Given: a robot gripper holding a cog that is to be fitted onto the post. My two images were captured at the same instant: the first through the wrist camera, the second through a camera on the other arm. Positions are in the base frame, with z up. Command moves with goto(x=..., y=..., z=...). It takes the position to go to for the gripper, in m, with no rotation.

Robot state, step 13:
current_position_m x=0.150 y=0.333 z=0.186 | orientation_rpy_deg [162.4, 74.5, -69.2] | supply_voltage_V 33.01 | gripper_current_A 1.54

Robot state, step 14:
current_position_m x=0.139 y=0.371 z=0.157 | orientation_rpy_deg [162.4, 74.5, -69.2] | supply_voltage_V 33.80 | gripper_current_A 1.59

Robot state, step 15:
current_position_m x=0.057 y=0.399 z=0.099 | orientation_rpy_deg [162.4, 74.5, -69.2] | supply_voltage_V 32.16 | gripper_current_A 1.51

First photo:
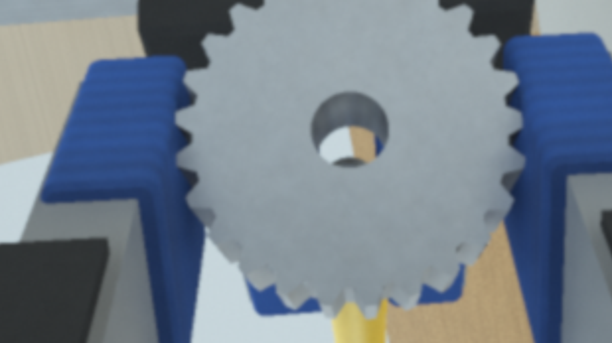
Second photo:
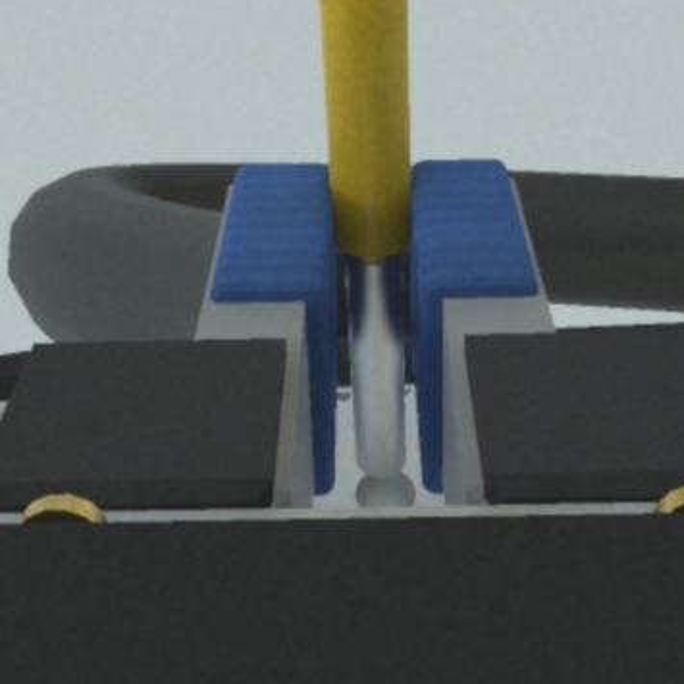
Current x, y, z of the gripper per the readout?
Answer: x=0.057 y=0.399 z=0.099

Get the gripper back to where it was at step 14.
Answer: goto(x=0.139, y=0.371, z=0.157)
